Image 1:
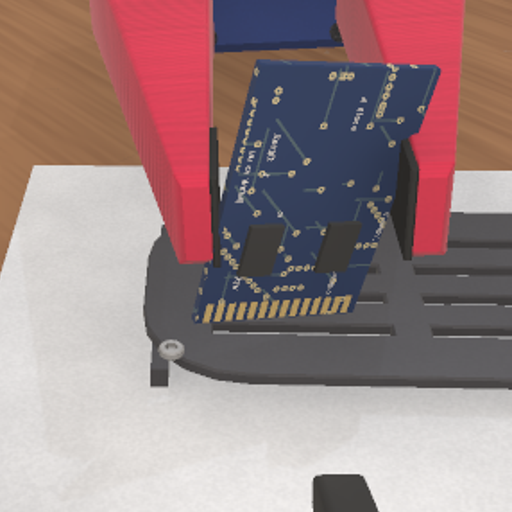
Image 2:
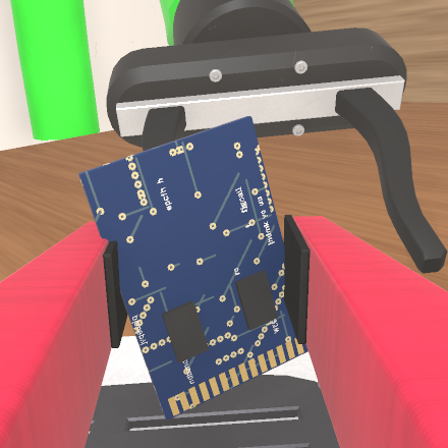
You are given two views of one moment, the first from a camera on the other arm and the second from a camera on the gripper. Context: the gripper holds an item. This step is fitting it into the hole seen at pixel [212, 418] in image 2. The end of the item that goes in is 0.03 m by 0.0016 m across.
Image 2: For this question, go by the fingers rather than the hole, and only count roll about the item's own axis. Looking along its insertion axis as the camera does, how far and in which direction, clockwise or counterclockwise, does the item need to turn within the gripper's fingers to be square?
It needs to turn 21° clockwise in the fingers.
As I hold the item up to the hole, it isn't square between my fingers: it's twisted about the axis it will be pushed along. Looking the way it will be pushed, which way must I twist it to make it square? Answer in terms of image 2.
Clockwise
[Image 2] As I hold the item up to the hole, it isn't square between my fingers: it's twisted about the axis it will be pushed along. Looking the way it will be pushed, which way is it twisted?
Counterclockwise
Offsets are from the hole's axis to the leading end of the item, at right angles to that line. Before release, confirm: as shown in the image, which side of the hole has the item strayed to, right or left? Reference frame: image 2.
Right
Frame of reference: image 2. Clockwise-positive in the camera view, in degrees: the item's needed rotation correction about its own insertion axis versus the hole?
22°
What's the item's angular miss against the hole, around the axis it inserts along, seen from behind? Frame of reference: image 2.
22 degrees counterclockwise
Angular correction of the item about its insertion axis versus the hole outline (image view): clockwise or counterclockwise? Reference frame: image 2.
clockwise
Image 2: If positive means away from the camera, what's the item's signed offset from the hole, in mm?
+3 mm
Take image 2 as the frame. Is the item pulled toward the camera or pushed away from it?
pushed
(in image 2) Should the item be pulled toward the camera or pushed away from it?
pulled
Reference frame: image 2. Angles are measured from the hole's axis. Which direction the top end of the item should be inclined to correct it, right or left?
It should be inclined to the right.
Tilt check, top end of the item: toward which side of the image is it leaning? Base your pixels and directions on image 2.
Left
